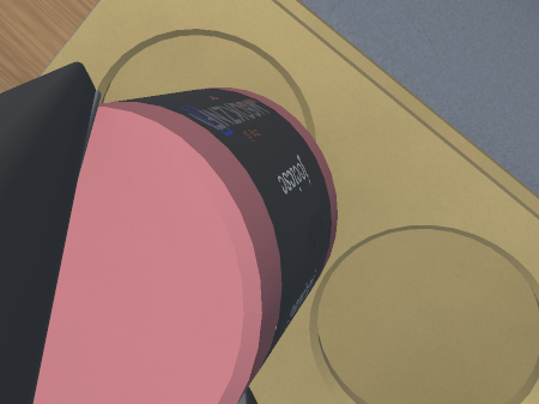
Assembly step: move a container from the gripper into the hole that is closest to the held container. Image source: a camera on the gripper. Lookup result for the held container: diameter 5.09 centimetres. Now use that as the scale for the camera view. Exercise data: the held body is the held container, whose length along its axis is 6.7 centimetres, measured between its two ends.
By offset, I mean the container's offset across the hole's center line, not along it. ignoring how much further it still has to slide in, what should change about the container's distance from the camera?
make it closer
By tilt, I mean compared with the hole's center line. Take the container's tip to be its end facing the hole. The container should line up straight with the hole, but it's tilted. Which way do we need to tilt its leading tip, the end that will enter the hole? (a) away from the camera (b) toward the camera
b
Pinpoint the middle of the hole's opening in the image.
(198, 142)
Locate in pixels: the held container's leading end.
(227, 198)
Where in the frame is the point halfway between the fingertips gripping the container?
(135, 252)
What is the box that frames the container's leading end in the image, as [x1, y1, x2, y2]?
[136, 96, 329, 306]
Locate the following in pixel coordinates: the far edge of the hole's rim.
(175, 239)
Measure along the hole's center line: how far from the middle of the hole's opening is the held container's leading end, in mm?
11 mm
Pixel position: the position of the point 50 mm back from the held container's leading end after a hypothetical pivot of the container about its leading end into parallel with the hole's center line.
(203, 335)
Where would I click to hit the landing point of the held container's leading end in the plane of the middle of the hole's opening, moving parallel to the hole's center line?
(231, 178)
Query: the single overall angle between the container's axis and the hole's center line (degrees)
19°
